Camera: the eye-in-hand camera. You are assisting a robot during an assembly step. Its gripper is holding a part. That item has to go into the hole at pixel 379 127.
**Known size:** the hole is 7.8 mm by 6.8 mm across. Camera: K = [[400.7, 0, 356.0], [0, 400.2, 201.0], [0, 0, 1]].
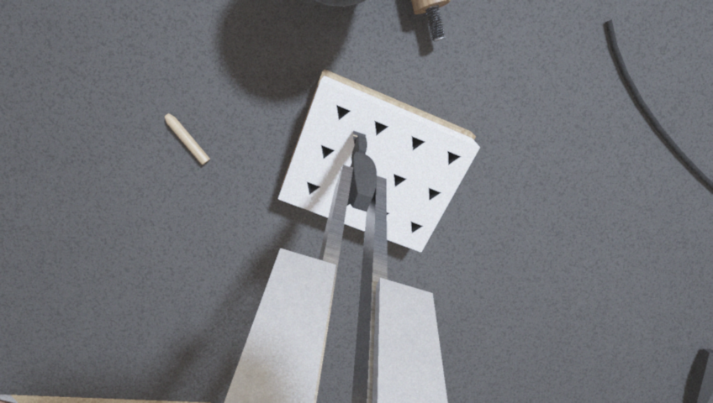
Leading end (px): x=358, y=135
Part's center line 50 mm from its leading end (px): x=360, y=168
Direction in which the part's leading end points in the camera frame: [-0.01, -0.42, 0.91]
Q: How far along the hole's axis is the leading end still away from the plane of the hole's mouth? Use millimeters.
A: Hard to tell when looking along the axis: roughly 0 to 6 mm. A look from the side would settle it.
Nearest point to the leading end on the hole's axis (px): x=379, y=127
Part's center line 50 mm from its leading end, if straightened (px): x=356, y=167
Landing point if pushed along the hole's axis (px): x=358, y=135
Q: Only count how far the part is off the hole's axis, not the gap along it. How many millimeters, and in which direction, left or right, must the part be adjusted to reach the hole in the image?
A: 11 mm, right
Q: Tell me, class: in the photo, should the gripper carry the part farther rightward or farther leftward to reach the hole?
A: It should carry it farther rightward.
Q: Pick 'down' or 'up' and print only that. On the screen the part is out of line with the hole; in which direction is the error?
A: down
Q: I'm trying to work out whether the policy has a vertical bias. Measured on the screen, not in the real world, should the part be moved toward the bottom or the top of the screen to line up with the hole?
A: Top
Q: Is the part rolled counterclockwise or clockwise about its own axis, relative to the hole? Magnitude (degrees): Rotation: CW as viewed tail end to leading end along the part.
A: Counterclockwise, 4 degrees
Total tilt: 2 degrees
